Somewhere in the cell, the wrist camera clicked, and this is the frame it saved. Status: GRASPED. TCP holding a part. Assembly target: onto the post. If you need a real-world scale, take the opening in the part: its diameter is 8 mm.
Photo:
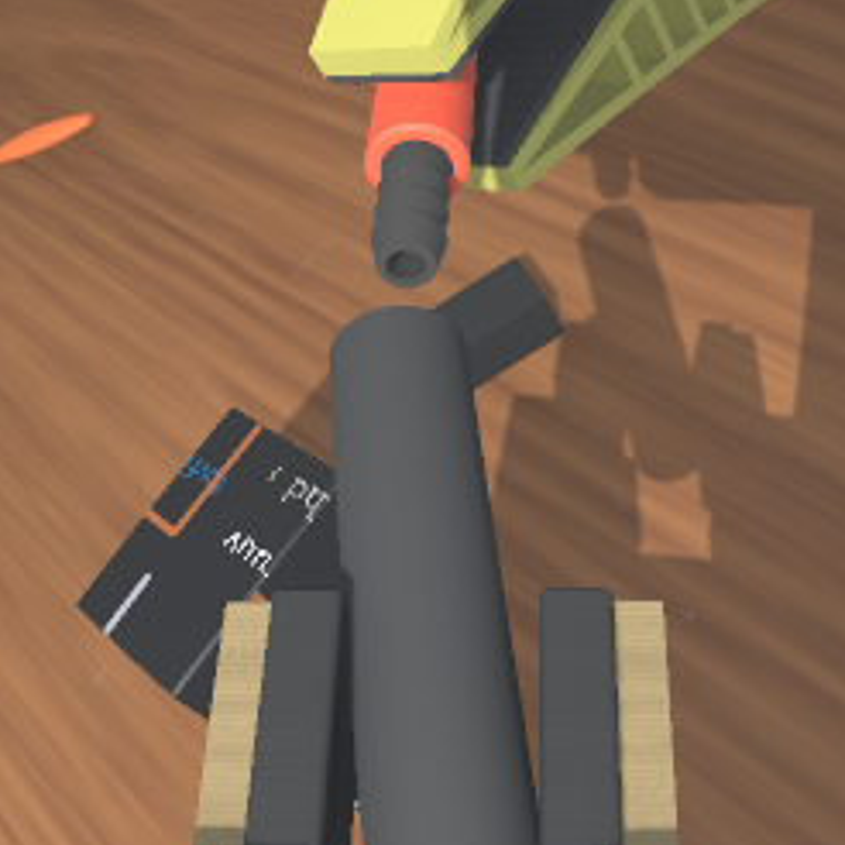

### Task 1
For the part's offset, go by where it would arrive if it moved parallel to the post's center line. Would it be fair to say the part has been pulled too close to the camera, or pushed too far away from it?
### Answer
pushed

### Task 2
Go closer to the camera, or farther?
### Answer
Closer.

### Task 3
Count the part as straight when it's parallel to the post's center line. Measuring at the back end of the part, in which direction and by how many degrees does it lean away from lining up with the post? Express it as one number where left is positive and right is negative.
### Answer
-7.9°

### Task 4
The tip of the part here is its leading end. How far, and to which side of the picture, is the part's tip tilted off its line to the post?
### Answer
7.9° to the left
